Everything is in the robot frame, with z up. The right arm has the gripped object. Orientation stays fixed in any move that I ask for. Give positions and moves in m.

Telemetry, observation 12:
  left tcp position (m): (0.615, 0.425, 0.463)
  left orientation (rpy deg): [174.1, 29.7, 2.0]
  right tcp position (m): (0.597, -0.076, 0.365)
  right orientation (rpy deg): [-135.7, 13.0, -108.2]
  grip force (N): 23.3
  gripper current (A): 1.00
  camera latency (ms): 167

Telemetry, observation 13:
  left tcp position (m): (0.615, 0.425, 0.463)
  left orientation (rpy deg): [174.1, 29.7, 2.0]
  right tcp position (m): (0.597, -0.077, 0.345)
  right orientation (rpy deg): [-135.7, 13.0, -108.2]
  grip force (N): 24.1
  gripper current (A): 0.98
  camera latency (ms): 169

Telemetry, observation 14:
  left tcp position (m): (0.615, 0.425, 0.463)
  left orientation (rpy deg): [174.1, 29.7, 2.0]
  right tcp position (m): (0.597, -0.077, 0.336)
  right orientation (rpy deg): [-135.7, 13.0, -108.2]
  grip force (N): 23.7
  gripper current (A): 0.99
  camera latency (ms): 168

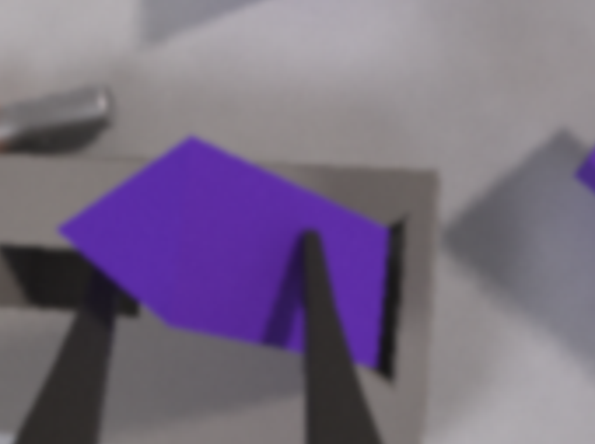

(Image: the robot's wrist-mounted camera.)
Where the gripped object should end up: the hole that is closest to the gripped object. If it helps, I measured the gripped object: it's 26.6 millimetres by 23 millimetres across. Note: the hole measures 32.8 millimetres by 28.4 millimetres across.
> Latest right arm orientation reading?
[-135.7, 13.0, -108.2]
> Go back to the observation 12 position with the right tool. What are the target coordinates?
(0.597, -0.076, 0.365)
